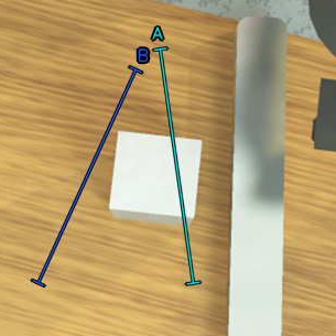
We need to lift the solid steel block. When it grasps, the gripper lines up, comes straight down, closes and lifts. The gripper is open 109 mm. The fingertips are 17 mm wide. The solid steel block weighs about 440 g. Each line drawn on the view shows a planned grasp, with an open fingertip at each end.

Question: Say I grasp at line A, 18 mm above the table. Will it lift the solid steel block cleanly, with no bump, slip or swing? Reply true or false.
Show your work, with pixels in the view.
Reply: Open fingertips: (160, 49) and (193, 283)
Way in: clear.
The fingers overlap it by 31 mm from their tips.
Width at the pads: 33 mm
Once gripped, the pads press on it head-on.
Weight: about 440 g
Center of mass: (155, 181), 12 mm horizontally from the middle of where it's gripped
The pads can hold that.
Answer: true
